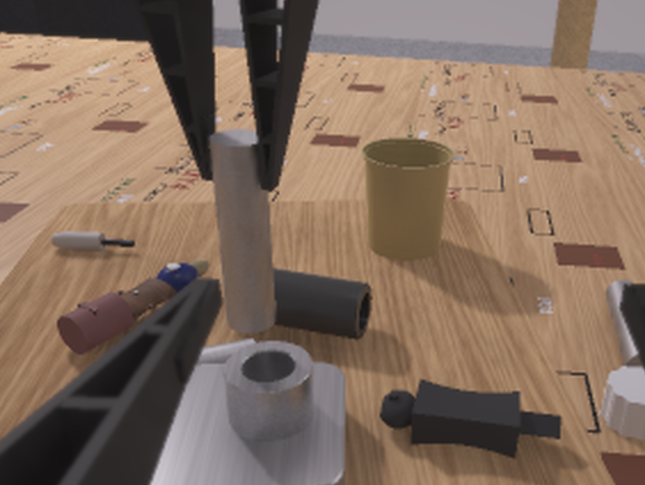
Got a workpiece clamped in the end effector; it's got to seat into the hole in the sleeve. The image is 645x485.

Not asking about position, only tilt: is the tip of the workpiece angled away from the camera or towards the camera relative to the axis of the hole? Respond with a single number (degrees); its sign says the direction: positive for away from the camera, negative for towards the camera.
0.0
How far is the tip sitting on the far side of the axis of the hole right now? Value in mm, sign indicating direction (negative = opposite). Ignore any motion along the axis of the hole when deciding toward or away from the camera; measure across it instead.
11.2
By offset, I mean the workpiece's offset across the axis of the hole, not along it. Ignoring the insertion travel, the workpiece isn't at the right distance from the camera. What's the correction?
Bring it closer to the camera.
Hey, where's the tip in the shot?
[251, 320]
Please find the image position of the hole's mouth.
[268, 365]
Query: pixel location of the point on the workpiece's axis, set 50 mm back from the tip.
[241, 187]
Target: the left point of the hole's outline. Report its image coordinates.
[241, 368]
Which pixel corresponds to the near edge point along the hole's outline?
[269, 381]
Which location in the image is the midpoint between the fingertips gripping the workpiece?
[240, 182]
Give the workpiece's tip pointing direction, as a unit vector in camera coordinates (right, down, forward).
[-0.05, 0.88, 0.47]
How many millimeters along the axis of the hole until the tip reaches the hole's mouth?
12.0 mm
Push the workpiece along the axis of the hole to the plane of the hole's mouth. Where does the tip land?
[253, 348]
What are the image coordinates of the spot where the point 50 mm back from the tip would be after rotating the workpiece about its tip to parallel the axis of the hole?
[241, 187]
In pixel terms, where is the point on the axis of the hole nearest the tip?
[266, 336]
